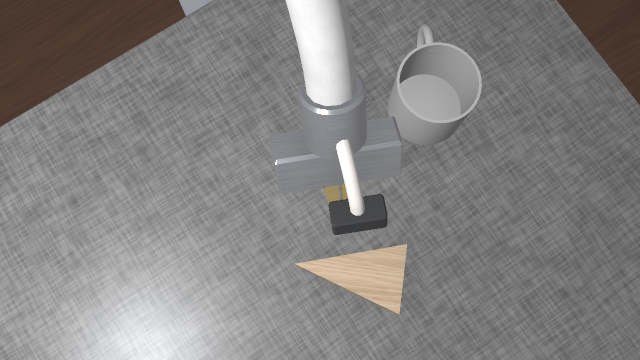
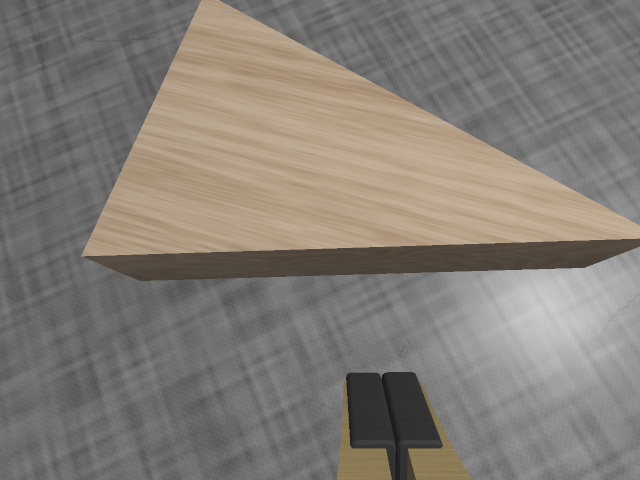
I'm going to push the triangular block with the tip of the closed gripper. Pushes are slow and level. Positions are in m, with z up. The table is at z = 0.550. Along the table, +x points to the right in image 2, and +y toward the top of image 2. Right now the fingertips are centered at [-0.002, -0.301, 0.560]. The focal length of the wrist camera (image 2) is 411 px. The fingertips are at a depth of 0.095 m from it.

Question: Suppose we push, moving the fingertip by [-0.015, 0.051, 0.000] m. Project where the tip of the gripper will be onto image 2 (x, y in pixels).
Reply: [315, 205]

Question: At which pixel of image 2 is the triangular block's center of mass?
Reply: [307, 175]

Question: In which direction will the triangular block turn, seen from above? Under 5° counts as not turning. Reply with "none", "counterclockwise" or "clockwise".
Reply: none
